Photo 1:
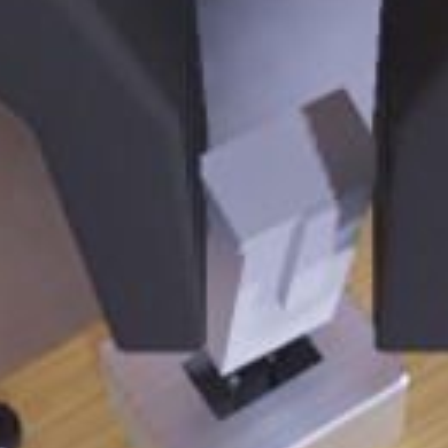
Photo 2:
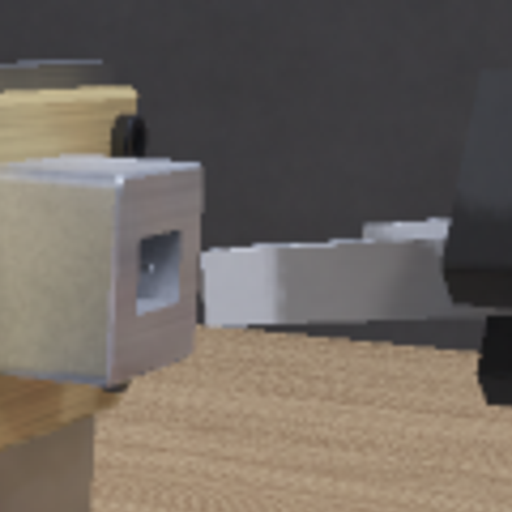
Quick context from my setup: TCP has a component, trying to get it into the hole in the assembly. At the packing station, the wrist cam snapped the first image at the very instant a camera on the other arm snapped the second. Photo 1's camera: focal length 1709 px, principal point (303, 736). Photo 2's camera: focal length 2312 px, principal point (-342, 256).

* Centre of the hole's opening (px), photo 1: (252, 361)
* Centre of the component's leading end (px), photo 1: (258, 316)
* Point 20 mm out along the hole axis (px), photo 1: (245, 255)
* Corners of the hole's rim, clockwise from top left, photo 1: (179, 364), (284, 302), (324, 359), (219, 422)
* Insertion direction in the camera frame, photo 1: [0.00, 0.23, 0.97]
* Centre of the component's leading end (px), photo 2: (224, 286)
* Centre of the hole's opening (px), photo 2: (159, 271)
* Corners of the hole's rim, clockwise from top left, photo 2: (139, 238), (182, 229), (178, 302), (135, 315)
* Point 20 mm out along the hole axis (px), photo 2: (377, 290)
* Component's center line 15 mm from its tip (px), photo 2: (390, 278)
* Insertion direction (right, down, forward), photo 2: [-0.86, -0.08, 0.51]
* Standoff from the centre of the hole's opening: 7 mm
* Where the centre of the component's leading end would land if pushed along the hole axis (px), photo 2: (154, 279)
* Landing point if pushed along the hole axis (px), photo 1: (260, 349)
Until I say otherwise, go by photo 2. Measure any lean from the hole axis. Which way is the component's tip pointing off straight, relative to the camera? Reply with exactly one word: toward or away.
away
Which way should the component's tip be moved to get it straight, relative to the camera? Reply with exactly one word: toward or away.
toward
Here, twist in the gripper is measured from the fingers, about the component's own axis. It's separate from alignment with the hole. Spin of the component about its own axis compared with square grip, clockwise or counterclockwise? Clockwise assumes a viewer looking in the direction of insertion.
Counterclockwise
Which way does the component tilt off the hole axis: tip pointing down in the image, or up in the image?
Down
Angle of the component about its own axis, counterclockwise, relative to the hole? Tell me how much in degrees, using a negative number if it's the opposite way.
-2.4
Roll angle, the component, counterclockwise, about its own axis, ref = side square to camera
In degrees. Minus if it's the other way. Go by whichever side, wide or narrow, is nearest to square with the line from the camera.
2.0
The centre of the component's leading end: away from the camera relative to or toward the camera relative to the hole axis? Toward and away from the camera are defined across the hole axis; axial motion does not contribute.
Toward
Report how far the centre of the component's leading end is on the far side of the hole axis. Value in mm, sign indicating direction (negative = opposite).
-1
